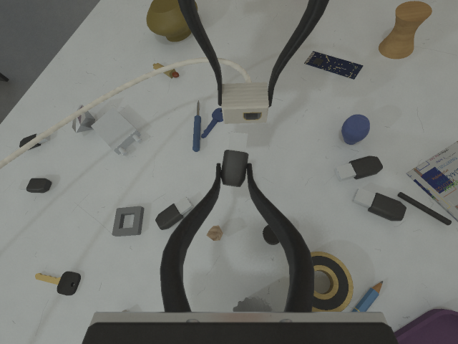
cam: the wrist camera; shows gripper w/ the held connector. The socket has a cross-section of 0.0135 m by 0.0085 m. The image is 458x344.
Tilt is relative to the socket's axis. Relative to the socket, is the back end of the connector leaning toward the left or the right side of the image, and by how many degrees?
Toward the left side, 10 degrees

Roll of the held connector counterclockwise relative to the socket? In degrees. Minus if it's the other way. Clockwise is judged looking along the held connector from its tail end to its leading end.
-3

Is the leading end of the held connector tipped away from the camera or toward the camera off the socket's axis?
Toward

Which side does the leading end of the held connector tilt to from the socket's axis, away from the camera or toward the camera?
Toward

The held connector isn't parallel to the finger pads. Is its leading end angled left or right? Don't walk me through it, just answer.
Right

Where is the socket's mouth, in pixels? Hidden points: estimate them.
[252, 116]

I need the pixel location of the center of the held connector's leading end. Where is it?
[239, 134]

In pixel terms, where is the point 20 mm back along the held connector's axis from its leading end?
[235, 159]

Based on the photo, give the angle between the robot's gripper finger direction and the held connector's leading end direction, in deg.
42

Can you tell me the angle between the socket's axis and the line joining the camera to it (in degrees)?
53

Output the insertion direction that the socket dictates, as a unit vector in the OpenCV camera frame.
[0.00, -0.91, 0.41]

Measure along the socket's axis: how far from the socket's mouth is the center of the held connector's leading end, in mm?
16.6 mm

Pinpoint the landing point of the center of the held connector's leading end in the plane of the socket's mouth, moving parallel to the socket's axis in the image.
[239, 116]

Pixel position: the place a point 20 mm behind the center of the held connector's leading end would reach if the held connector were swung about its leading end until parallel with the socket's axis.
[239, 157]
